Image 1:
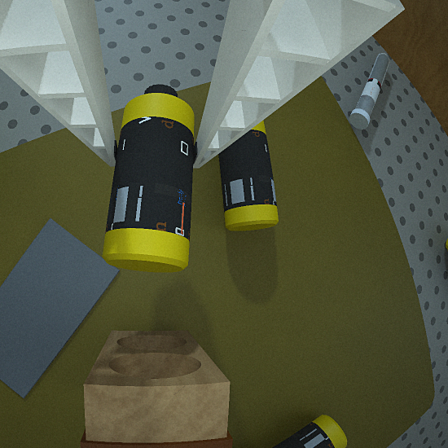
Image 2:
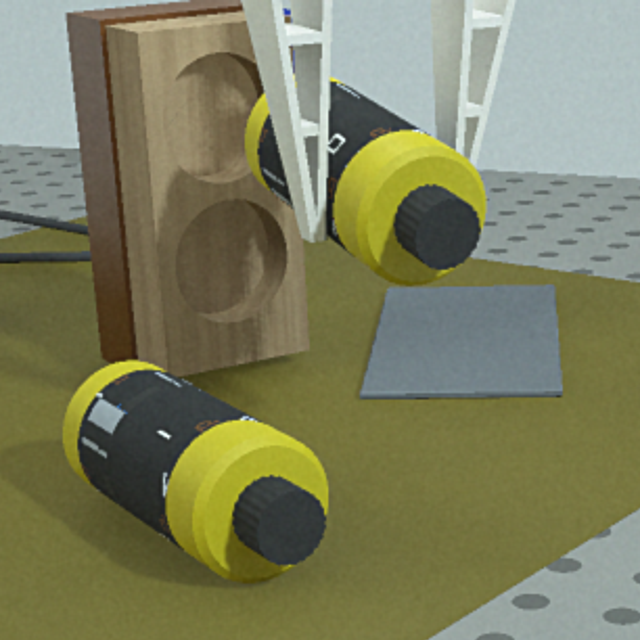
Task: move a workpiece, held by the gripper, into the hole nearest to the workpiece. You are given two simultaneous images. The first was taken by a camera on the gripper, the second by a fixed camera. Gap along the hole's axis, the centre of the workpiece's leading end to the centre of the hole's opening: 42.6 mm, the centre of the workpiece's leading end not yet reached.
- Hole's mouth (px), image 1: (155, 363)
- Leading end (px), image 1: (144, 266)
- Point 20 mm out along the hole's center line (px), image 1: (155, 319)
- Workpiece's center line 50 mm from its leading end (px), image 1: (154, 160)
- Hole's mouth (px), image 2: (221, 118)
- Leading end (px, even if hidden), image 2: (301, 134)
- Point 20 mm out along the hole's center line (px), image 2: (251, 126)
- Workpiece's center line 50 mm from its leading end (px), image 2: (377, 186)
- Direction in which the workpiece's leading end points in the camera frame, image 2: [-0.43, -0.44, 0.79]
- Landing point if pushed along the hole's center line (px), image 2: (234, 115)
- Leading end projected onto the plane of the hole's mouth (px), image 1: (144, 364)
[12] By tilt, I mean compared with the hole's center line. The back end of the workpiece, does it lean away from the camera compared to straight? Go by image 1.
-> Yes
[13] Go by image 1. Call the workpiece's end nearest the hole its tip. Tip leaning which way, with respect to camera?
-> Toward the camera.
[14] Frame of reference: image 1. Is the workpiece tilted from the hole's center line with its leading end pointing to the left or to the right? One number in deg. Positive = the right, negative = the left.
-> -5
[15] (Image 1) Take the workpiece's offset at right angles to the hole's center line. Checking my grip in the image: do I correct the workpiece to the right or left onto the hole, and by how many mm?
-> Right, 4.5 mm
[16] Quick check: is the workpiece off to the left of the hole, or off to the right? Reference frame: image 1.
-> It's off to the left.
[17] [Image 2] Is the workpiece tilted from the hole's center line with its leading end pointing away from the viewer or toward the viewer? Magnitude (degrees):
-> Away, 2°
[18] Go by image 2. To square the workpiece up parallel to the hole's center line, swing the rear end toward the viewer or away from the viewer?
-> Away
